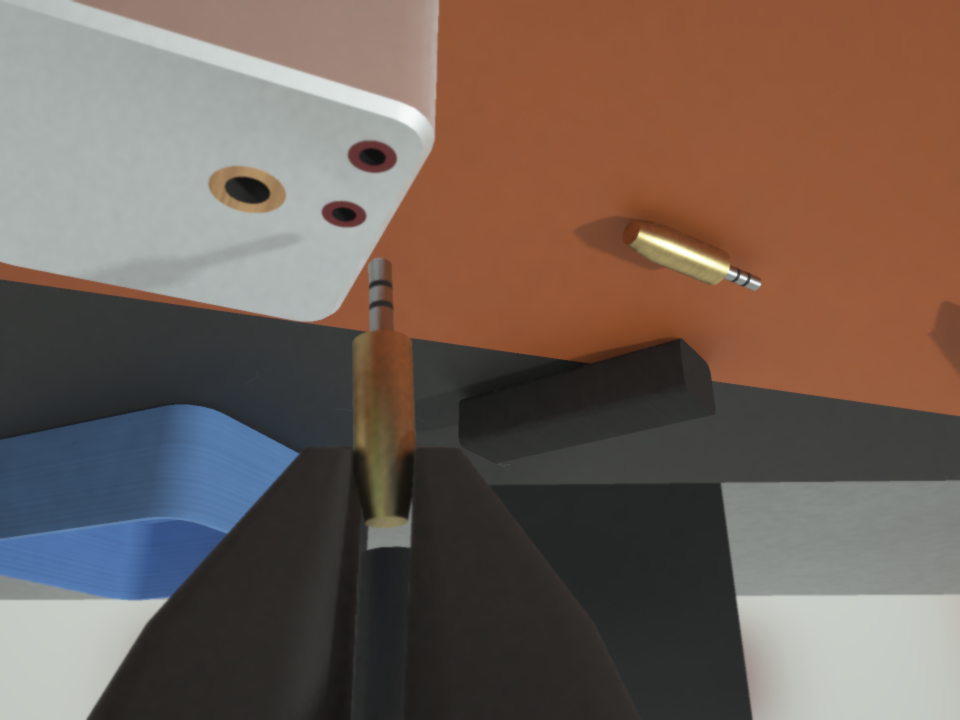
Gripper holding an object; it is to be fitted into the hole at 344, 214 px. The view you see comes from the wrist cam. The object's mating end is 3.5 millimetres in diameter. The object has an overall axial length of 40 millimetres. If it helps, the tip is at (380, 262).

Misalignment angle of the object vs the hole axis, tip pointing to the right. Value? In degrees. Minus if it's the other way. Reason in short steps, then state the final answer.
Tip at (380, 262)
30 mm back along its center line: (384, 448)
If it were straight, that would be at (368, 448)
The difference has a component of 16.1 px to the right
At about 7.4 px/mm, that's 16.1 / 7.4 = 2.2 mm
Its rear end leans asin(2.2 / 30) = 4° that way, so its tip points to the left
So: -4
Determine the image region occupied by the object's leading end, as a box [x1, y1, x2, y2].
[372, 257, 388, 266]
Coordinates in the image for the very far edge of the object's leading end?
(379, 266)
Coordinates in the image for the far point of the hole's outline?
(343, 221)
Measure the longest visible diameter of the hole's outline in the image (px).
25 px
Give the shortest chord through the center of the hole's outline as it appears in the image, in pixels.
14 px
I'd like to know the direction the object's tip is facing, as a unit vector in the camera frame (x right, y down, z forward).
[-0.07, -0.90, 0.44]
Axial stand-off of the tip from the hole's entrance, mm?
8.6 mm
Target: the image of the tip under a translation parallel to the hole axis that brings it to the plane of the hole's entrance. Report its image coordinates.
(383, 216)
